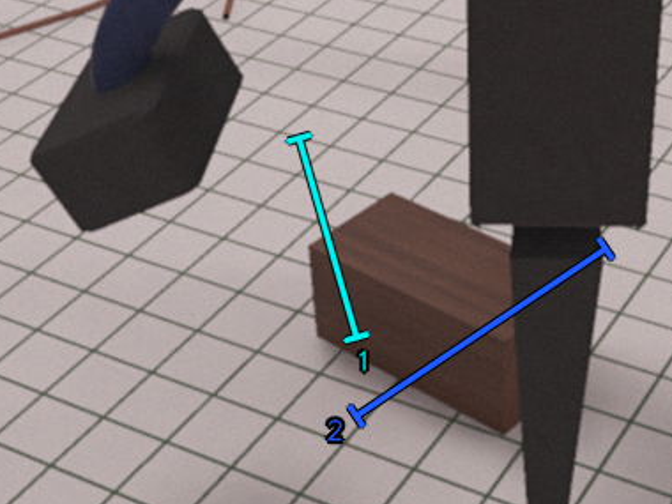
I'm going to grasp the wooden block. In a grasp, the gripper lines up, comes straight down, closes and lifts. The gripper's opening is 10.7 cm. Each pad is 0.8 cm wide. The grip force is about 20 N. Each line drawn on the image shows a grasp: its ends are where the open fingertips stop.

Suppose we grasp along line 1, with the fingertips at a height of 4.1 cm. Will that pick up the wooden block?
No
